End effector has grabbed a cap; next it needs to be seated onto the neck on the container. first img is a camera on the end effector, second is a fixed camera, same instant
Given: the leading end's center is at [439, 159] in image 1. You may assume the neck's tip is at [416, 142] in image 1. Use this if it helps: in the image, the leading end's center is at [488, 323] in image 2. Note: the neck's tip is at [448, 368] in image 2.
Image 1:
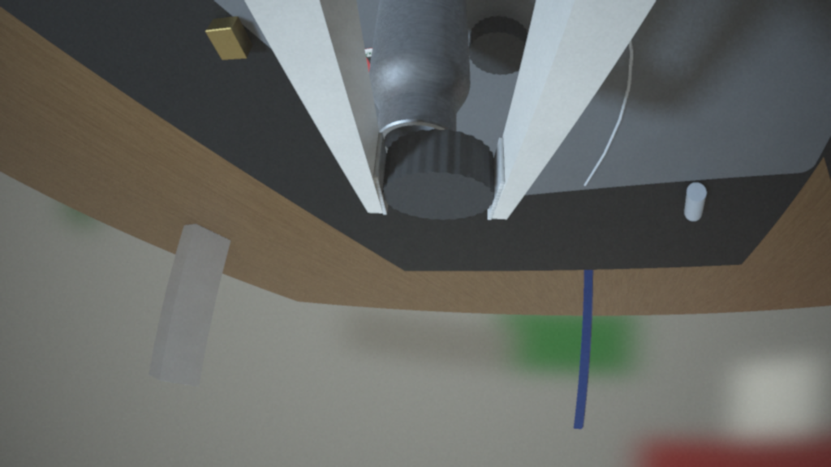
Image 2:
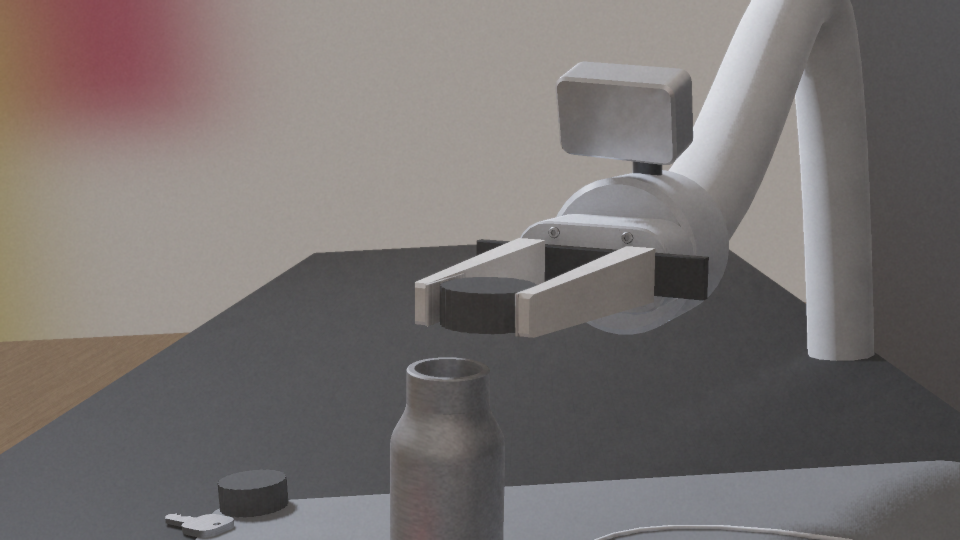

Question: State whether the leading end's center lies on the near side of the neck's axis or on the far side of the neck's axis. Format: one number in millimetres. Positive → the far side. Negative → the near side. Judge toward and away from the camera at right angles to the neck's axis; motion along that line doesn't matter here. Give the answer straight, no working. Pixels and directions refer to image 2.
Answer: 8.4
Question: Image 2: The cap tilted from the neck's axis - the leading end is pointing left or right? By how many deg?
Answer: 0°
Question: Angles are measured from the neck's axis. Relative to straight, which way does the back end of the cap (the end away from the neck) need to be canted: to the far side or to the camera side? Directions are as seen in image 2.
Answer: Camera side
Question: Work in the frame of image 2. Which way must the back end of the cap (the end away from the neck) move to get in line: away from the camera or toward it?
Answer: Toward it
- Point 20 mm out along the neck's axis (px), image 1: [414, 190]
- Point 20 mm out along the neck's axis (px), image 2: [448, 314]
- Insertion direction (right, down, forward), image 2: [-0.01, 0.98, 0.20]
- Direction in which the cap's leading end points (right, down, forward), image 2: [-0.01, 0.99, 0.16]
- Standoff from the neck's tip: 14.5 mm
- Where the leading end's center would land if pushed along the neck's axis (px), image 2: [487, 362]
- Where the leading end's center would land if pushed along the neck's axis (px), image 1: [440, 122]
